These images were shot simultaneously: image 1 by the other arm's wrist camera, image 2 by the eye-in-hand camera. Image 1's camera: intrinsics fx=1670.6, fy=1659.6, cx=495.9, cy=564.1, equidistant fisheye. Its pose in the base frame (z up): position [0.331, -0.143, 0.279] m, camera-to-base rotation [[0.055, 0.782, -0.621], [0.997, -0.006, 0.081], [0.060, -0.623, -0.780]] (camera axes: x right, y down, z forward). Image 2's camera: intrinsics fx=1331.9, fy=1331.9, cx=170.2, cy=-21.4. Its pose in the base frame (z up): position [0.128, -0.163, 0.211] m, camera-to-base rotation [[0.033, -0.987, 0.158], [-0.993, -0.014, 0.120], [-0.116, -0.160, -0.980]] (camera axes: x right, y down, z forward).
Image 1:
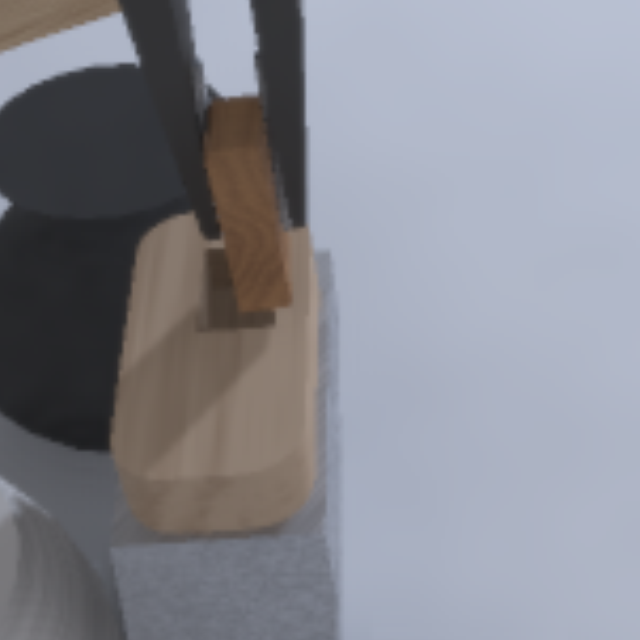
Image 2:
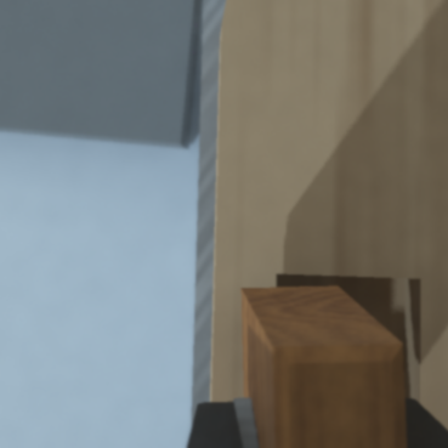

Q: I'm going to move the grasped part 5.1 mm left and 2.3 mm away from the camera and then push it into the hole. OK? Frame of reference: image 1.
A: Not yet. Tilt the grasped part's rear end 3.3° toward the camera, pivoting on its leading end. Roll it 2.9° clockwise, as seen from its rear end. Then make that move, and slide it straight in.
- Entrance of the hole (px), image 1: (238, 286)
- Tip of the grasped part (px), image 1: (266, 281)
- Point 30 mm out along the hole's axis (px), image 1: (213, 153)
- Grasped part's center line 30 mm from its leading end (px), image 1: (237, 142)
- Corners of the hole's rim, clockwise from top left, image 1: (204, 249), (279, 242), (274, 326), (196, 332)
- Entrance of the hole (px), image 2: (346, 398)
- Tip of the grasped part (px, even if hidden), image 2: (291, 382)
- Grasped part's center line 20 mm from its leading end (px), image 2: (317, 433)
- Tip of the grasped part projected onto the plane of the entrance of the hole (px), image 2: (289, 379)
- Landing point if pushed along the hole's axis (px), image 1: (268, 289)
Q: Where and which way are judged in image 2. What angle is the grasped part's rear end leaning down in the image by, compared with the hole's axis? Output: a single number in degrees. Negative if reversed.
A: 3.1
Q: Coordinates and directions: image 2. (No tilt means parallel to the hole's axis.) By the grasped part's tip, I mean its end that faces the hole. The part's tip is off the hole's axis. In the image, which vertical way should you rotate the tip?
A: Down
